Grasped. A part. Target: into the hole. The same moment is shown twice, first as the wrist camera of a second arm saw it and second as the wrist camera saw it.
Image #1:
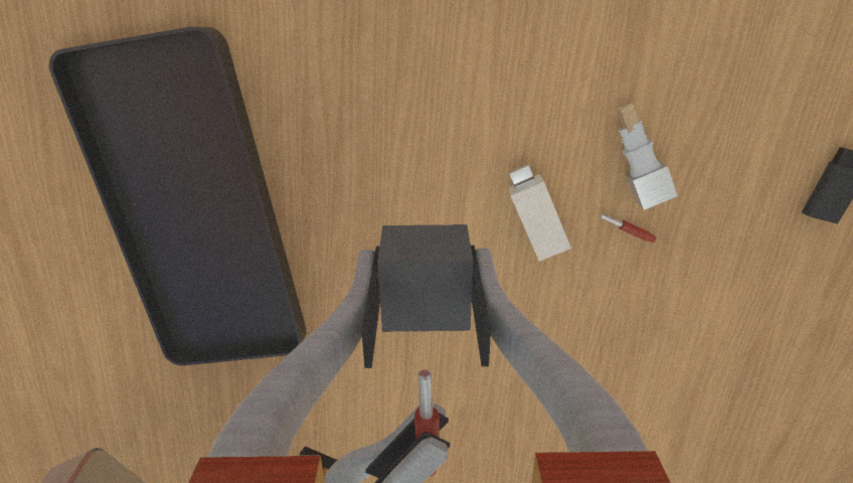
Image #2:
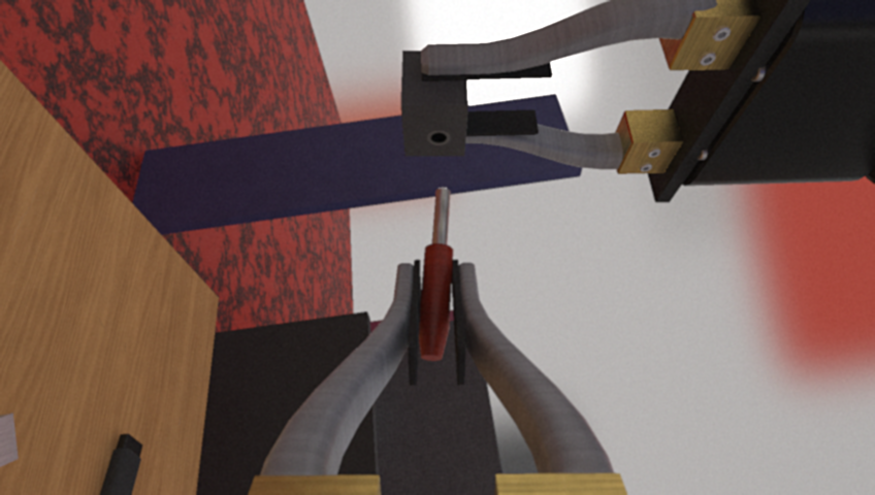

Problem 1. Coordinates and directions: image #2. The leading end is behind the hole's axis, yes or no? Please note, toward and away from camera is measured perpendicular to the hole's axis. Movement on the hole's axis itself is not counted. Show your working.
Image #2: leading end at (443, 190), hole at (438, 137)
Image #1: leading end at (424, 373), hole at (435, 312)
Let g be the gap along the axis, d the offset away from image #2's camera, and s the offset to the right in image #2
s ≈ 1.1 mm
In image #2 it looks 13.8 mm out along the axis: 0.77 g + 0.64 d = 13.8
In image #1 it looks -3.0 mm across the axis (right is positive): 1.0 d + 0.01 s = -3.0
Solving: g = 20.4 mm, d = -3.0 mm
Answer: no
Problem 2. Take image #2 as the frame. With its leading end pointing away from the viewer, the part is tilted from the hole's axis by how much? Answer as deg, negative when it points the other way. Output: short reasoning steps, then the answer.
If it were straight, the part would be seen about 56° from end-on
It's seen about 57° from end-on
Its rear end leans 57 - 56 = 1° away from the viewer, so its leading end points toward the viewer
Answer: -1
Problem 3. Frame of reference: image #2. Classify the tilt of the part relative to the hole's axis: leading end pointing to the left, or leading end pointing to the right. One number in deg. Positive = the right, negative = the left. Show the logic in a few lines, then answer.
Leading end at (443, 190)
30 mm back along its center line: (436, 293)
If it were straight, that would be at (444, 292)
The difference has a component of 8.8 px to the left
At about 4.11 px/mm, that's 8.8 / 4.11 = 2.1 mm
Its rear end leans asin(2.1 / 30) = 4° that way, so its leading end points to the right
Answer: 4
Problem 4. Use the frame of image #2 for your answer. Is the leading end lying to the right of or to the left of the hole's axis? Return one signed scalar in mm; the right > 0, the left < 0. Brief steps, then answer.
Leading end at (443, 190), hole at (438, 137)
Gap along the axis ≈ 20.5 mm
Pushed straight in, it lands at (442, 130)
Its miss has a component of 3.8 px to the right
Scale that way ≈ 3.45 px/mm
Offset = 3.8 / 3.45 = 1.1 mm
Answer: 1.1
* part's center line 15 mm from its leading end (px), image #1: (426, 408)
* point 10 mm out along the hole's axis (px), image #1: (435, 341)
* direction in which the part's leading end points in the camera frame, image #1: [-0.03, -0.84, -0.55]
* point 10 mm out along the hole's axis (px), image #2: (439, 165)
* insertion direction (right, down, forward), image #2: [-0.01, -0.88, 0.47]
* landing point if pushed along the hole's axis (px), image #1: (423, 314)
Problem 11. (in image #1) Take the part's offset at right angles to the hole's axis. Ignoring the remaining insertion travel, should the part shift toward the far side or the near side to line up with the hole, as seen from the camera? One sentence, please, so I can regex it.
It should shift toward the far side.
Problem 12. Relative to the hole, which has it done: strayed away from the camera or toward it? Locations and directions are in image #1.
toward
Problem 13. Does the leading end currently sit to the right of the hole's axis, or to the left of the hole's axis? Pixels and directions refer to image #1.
left
